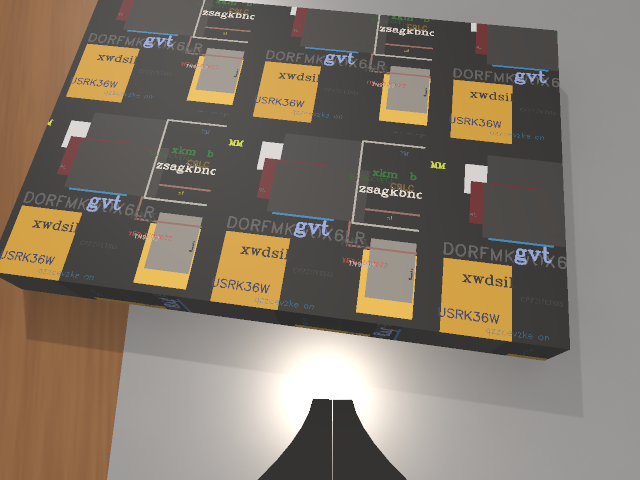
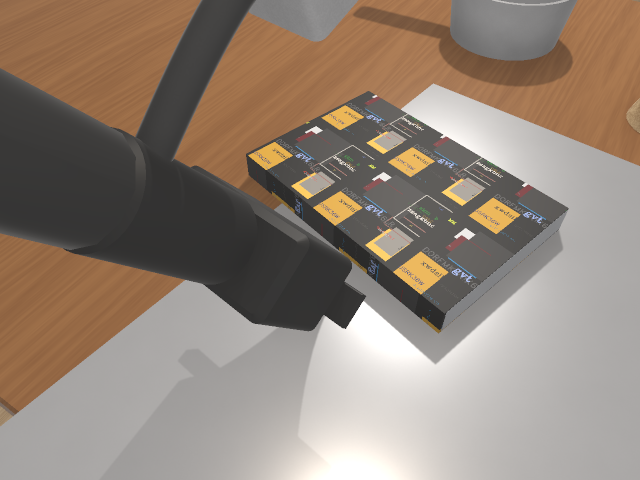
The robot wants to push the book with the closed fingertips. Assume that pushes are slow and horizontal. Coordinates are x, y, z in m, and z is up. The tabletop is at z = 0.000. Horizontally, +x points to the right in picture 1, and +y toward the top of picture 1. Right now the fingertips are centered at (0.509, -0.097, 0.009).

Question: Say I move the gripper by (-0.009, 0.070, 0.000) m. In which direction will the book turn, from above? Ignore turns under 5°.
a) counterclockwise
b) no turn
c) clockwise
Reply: b
